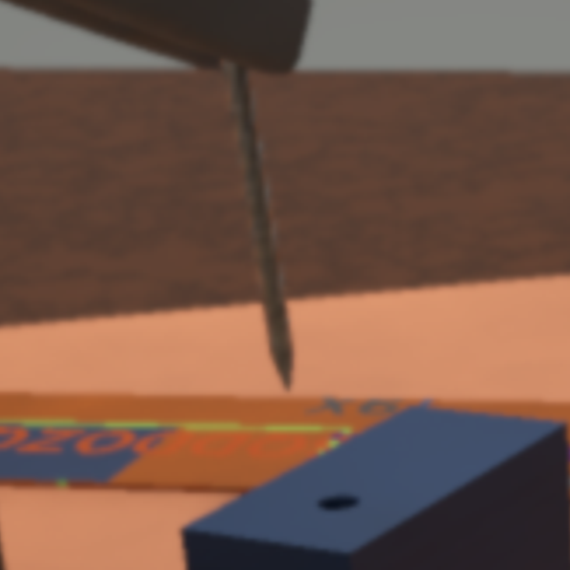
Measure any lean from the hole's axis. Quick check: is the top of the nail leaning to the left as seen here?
Yes.

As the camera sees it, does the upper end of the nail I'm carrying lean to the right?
No

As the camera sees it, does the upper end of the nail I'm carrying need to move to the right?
Yes

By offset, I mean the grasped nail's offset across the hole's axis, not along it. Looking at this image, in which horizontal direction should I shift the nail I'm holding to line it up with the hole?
To the right.

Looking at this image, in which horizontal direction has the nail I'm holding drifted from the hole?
To the left.
